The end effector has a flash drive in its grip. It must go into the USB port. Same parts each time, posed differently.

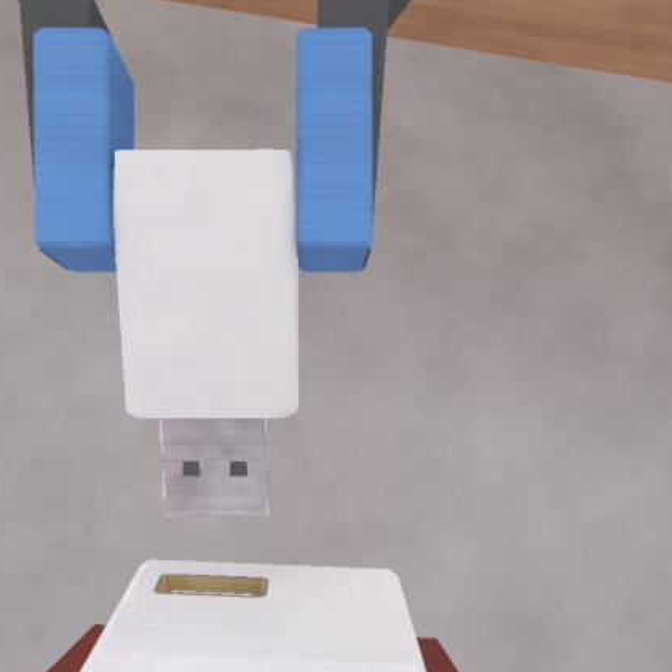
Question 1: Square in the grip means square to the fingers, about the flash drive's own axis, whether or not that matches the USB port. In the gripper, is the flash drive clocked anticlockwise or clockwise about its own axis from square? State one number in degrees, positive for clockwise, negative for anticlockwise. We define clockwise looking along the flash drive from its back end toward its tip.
0
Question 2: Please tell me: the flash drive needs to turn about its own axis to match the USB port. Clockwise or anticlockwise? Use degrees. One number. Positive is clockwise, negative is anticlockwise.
0
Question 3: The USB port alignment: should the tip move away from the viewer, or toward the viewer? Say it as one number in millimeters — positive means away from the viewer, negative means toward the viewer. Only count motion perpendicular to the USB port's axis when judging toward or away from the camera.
1.3
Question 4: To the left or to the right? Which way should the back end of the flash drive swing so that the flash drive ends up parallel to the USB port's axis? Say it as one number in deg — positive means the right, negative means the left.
3
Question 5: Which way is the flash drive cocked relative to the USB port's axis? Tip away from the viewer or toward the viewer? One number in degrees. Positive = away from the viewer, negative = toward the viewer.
1
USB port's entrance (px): (212, 585)
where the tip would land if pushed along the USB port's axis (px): (217, 590)

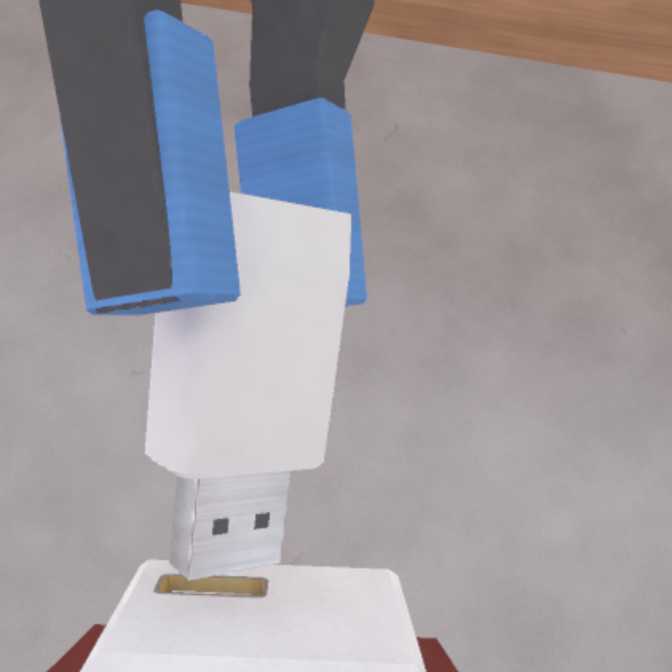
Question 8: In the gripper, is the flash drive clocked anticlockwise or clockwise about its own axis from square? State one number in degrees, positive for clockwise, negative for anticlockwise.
24
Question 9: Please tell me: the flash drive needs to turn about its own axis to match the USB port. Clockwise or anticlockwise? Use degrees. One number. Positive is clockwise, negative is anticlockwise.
37
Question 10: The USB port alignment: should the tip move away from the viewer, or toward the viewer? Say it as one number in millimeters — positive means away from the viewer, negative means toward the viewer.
6.6
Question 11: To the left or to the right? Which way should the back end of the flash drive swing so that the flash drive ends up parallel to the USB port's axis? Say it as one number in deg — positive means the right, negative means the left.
-5
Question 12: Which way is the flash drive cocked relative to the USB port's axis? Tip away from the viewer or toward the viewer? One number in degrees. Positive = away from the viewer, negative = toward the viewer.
1
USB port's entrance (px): (212, 585)
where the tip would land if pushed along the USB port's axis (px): (224, 609)

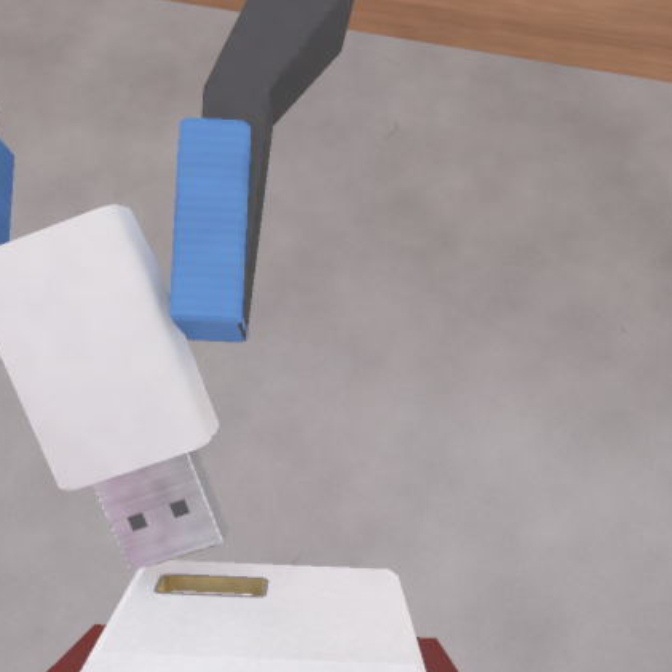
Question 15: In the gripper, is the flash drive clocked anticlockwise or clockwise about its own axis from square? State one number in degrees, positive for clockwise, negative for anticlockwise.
3
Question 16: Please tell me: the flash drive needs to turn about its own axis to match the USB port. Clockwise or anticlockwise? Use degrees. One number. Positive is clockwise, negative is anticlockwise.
-3
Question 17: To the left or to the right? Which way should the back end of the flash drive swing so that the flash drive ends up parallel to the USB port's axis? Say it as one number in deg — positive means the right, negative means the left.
22
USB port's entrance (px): (212, 585)
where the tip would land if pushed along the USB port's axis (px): (180, 584)

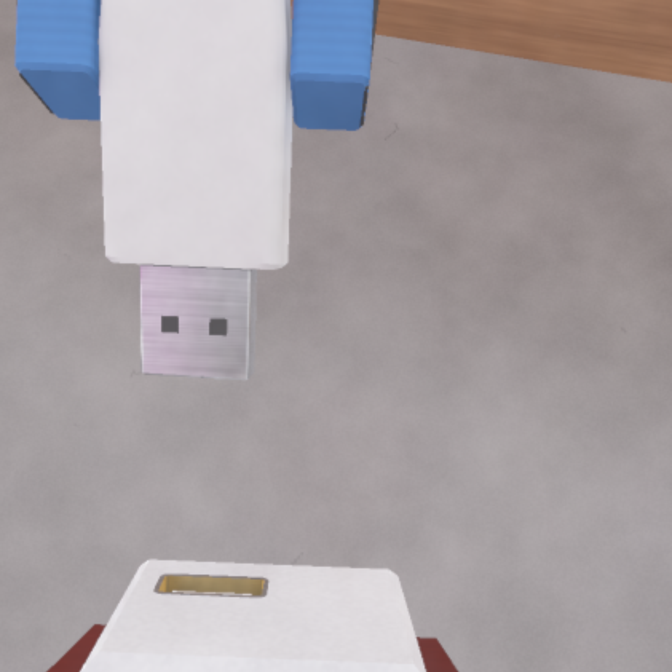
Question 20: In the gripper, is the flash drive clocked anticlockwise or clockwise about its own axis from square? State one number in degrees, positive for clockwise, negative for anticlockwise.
4
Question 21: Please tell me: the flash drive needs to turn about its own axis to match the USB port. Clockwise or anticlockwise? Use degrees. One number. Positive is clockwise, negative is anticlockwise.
-6
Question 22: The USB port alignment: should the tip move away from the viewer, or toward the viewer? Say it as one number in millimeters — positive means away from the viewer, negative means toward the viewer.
0.6
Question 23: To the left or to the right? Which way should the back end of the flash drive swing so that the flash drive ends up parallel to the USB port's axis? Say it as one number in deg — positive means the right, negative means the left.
1
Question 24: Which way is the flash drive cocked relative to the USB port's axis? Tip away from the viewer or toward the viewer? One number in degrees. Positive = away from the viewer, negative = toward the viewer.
2
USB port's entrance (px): (212, 585)
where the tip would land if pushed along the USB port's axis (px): (196, 587)

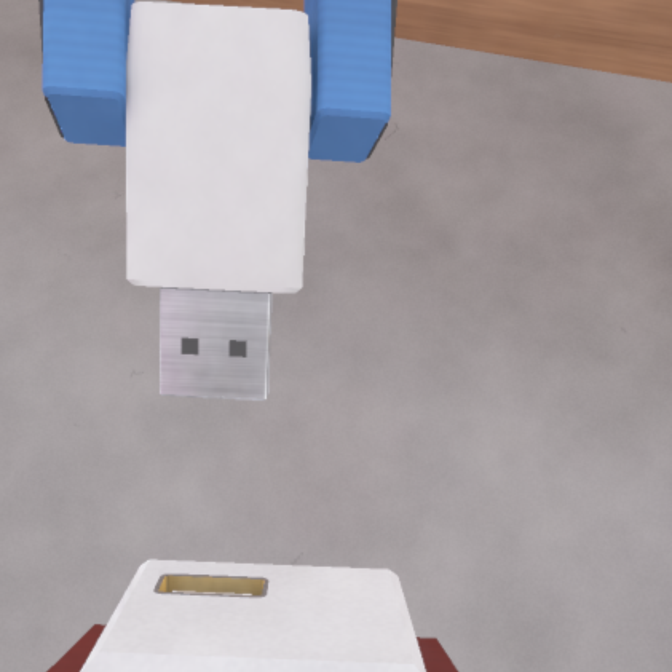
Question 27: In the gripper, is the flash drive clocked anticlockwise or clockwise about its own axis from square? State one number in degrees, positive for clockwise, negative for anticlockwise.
8
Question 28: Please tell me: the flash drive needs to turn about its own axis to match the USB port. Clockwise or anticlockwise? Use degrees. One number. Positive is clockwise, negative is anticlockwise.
0
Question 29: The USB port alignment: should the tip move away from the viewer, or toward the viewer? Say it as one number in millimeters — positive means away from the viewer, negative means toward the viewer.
0.0
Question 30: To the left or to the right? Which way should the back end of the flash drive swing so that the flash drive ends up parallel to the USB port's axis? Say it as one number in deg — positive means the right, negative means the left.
0
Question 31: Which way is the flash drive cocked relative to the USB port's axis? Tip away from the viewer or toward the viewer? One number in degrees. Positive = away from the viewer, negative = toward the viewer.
0
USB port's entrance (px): (212, 585)
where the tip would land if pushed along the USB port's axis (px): (212, 585)

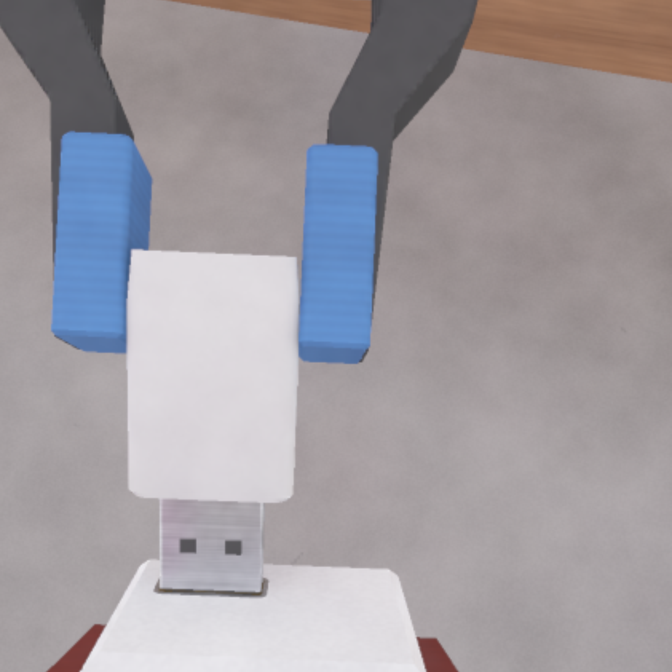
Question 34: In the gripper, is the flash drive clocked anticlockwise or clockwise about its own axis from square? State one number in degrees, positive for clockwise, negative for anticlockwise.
0
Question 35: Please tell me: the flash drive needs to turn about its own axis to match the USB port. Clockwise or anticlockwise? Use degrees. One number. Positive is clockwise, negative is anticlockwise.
0
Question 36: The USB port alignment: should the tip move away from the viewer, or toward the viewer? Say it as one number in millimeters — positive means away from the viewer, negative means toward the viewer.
0.0
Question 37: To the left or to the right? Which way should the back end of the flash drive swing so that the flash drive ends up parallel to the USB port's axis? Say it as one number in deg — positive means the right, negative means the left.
0
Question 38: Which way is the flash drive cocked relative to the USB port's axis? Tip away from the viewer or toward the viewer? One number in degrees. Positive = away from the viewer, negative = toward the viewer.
0
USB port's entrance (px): (212, 585)
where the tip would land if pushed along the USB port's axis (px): (212, 585)

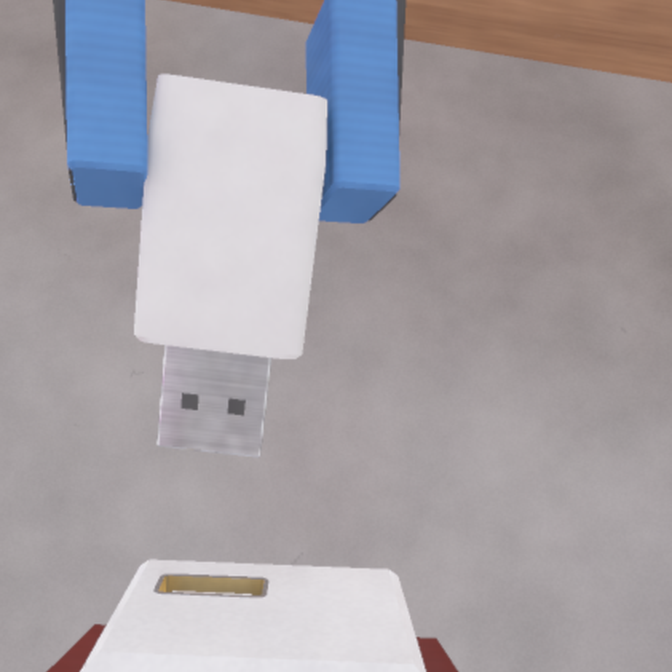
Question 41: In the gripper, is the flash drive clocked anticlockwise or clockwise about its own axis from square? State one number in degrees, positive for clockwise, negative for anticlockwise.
12
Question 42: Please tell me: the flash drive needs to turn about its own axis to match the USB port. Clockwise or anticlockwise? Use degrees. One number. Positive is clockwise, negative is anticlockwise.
2
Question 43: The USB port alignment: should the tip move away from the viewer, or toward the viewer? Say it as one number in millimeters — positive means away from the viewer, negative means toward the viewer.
-1.4
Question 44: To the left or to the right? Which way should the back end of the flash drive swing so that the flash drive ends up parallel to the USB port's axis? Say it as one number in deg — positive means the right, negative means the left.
-4
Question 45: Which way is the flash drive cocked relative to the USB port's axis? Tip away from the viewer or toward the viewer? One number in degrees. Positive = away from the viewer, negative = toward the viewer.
1
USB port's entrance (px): (212, 585)
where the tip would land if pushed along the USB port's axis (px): (208, 580)

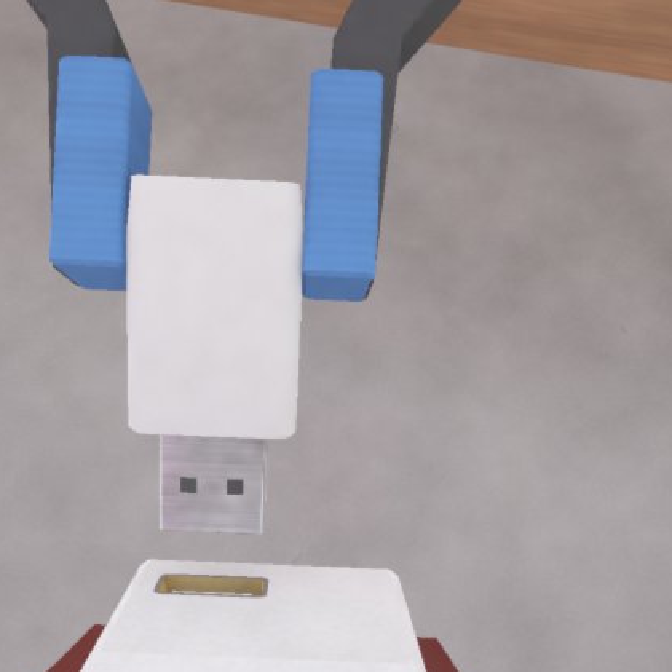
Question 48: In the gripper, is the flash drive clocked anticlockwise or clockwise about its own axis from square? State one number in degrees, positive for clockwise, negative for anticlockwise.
0
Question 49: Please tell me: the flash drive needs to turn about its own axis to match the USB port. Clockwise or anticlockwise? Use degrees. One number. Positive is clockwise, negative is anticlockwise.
0
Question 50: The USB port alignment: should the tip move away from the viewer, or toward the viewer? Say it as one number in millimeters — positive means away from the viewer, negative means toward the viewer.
0.0
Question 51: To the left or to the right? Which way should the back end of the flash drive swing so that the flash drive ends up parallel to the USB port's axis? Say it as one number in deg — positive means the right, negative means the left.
0
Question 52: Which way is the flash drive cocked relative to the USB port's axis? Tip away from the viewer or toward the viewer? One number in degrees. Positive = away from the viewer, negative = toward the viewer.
0
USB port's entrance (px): (212, 585)
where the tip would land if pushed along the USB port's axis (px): (212, 585)
